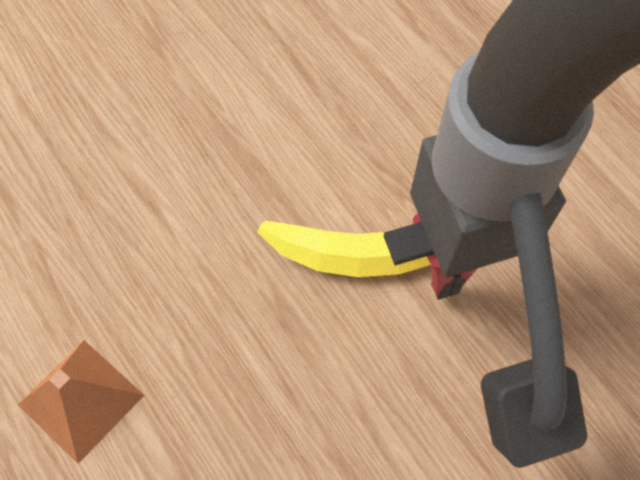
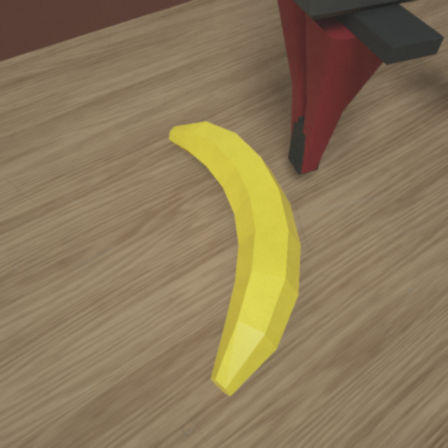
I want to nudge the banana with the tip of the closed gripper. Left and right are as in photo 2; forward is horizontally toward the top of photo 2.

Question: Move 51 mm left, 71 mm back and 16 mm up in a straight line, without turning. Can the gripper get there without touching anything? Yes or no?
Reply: No
